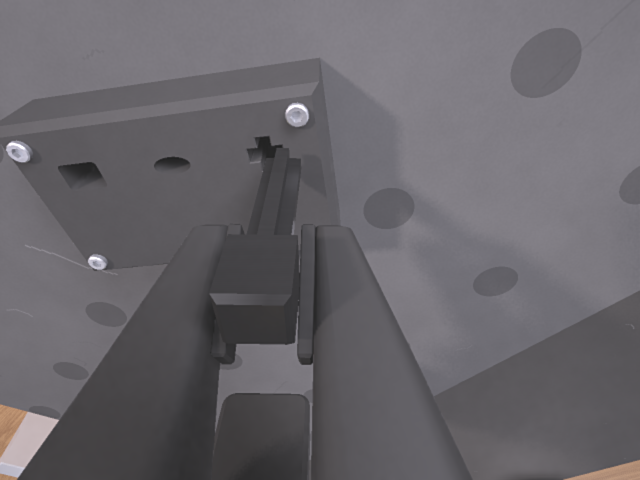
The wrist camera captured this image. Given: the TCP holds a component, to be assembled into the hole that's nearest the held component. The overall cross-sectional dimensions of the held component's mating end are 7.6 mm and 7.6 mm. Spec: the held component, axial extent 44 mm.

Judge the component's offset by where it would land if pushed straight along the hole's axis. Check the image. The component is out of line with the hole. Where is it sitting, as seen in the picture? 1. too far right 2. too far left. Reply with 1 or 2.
1
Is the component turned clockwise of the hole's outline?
Yes.
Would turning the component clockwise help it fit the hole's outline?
No.
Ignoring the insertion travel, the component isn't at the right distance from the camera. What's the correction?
Move it farther from the camera.
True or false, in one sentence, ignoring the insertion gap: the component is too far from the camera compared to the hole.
False, it is not too far from the camera.
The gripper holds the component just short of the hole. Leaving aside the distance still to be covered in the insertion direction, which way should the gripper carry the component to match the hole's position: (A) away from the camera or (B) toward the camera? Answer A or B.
A
